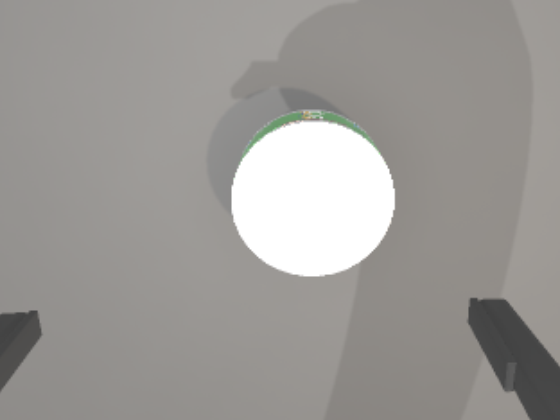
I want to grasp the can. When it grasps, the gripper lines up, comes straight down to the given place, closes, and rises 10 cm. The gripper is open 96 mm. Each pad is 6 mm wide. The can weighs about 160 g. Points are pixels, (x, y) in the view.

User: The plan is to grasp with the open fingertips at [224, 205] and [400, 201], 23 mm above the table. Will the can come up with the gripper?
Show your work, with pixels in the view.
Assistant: Way in: clear.
The fingers overlap it by 12 mm from their tips.
Width at the pads: 84 mm
Once gripped, the pads press on it head-on.
Weight: about 160 g
Center of mass: [312, 192], 5 mm horizontally from the middle of where it's gripped
The pads can hold that.
Answer: Yes
